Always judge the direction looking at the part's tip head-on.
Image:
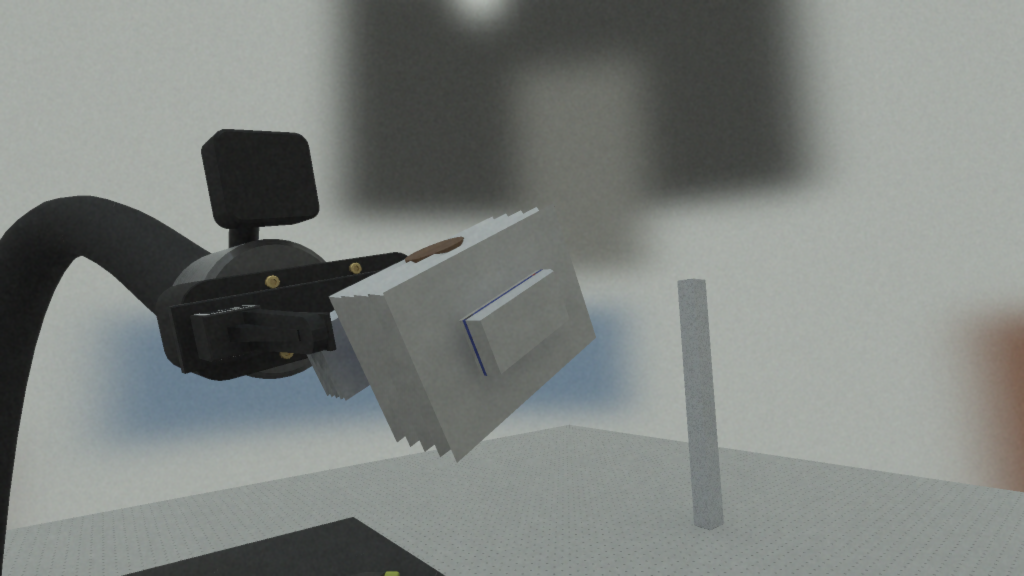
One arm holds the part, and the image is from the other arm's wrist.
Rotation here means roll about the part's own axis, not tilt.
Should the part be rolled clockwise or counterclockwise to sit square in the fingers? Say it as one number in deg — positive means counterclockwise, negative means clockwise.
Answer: -15
